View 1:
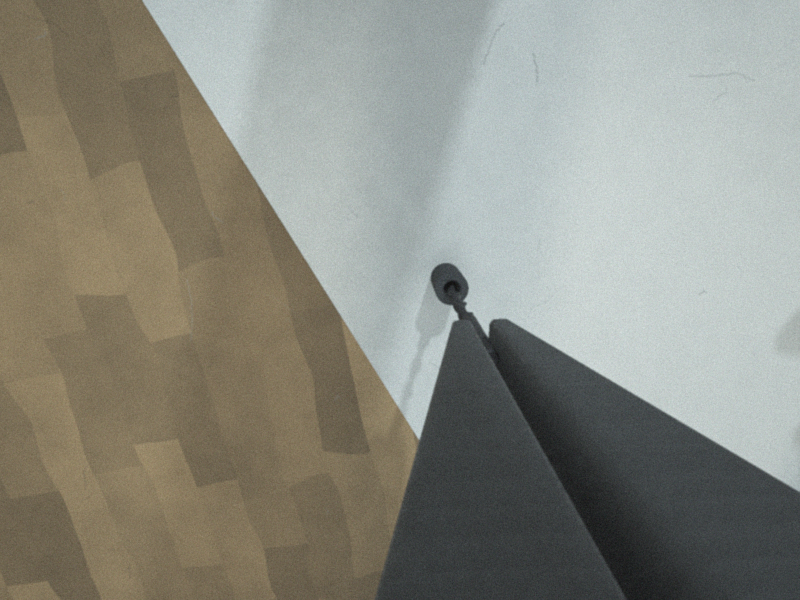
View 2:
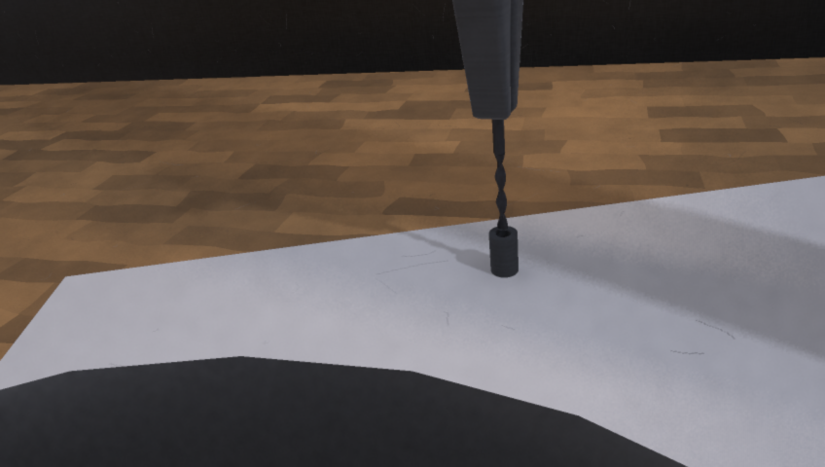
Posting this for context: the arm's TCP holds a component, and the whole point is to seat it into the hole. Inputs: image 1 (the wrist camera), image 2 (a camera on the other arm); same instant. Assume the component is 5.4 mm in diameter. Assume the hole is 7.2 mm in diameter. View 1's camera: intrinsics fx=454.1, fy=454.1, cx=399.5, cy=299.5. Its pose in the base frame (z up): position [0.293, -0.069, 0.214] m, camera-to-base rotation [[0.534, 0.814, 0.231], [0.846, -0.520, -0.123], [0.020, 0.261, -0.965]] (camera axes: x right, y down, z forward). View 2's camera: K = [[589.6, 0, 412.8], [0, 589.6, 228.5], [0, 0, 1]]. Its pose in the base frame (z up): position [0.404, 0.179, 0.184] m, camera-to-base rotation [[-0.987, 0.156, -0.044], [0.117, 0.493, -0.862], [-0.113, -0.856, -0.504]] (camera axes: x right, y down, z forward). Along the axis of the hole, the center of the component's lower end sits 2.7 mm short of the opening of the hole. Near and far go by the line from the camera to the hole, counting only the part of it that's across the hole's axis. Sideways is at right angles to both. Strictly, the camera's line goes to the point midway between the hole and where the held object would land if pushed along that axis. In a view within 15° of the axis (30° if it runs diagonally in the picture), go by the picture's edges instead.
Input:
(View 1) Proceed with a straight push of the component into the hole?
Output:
Yes. It's lined up and straight, so slide it straight in.
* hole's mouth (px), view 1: (451, 289)
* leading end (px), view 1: (452, 291)
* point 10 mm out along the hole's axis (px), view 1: (455, 295)
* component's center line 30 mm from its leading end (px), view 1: (463, 311)
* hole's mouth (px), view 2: (503, 232)
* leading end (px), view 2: (502, 228)
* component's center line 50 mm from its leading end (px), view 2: (498, 135)
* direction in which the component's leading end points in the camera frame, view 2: [0.11, 0.86, 0.50]
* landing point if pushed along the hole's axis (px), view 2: (502, 232)
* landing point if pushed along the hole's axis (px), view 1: (451, 289)
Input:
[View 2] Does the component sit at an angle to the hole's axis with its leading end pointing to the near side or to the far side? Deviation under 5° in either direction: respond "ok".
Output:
ok
